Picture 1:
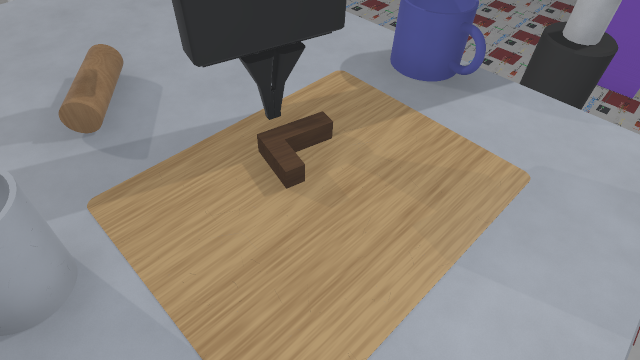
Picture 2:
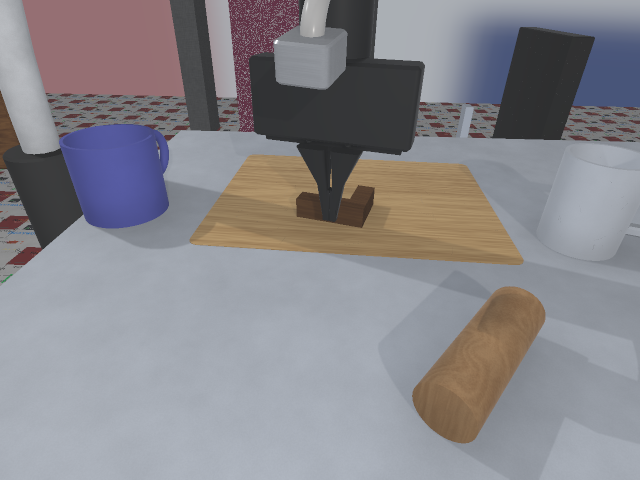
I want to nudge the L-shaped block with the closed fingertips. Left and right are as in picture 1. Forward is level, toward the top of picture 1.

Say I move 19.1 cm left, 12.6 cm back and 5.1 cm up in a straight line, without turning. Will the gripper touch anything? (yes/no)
no
